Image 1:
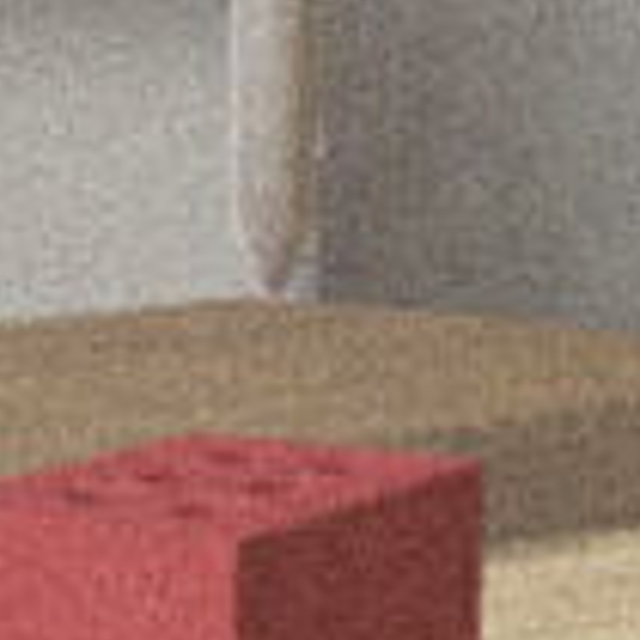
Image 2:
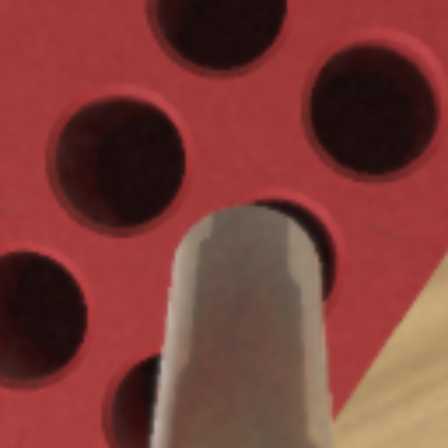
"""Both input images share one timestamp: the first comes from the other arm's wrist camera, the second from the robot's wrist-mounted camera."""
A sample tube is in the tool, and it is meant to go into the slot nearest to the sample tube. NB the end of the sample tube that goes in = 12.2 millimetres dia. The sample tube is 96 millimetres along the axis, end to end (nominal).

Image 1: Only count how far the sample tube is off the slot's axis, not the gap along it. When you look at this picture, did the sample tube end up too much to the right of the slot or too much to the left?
left
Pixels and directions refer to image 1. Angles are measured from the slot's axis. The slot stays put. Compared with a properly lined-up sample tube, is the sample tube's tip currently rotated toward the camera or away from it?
The tip is rotated 18° away from the camera.
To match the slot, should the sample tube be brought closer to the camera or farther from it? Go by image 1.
Closer
